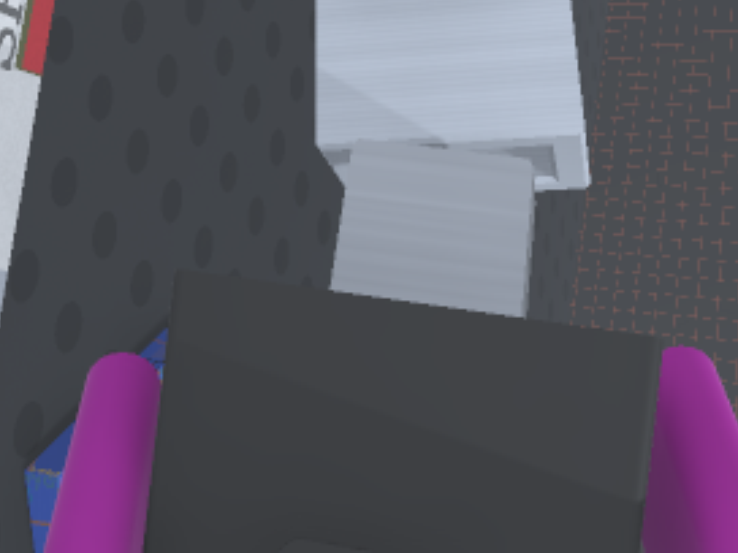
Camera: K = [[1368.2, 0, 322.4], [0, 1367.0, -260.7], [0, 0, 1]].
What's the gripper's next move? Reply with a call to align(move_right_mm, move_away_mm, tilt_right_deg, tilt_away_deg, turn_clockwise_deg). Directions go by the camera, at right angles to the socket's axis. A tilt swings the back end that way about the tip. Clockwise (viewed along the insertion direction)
align(1.0, 12.0, 10, 2, -2)
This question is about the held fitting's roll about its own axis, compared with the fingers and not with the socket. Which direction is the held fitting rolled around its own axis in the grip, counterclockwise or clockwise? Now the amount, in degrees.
Counterclockwise, 8°
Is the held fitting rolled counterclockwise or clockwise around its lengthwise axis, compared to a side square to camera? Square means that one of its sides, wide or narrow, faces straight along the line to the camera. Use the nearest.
Counterclockwise
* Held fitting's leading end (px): (446, 166)
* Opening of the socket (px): (460, 170)
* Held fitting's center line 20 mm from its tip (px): (412, 465)
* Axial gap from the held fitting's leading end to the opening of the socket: 0.003 m
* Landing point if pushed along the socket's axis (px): (444, 127)
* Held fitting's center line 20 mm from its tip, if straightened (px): (464, 470)
